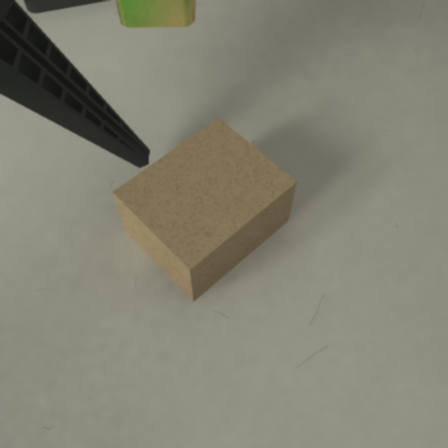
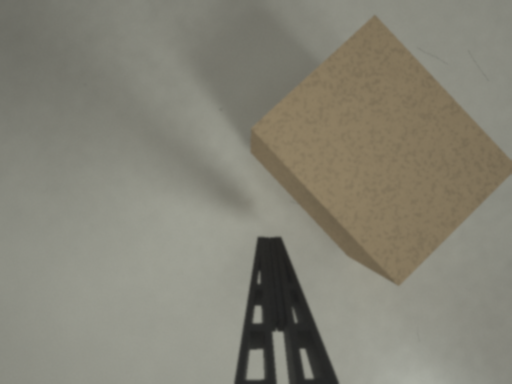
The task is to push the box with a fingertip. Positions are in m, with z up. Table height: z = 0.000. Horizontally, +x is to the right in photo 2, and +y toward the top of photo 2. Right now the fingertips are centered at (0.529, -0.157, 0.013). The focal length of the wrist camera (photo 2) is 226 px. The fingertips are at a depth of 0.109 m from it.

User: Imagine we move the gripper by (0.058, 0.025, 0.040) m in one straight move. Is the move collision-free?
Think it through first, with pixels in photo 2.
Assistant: Path of the gripper's tip: (269, 242) to (463, 185)
Height above the table: 0.013 m to 0.054 m
After 0.025 m, a finger hits the box at (331, 222).
Answer: No.

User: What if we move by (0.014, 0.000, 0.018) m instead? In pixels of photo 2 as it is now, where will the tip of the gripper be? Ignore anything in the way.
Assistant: (307, 250)

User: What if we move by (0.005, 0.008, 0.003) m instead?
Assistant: (279, 225)

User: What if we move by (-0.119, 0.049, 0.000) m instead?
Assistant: (19, 138)

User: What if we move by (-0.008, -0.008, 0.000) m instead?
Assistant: (252, 258)

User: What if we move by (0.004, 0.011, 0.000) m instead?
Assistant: (276, 218)
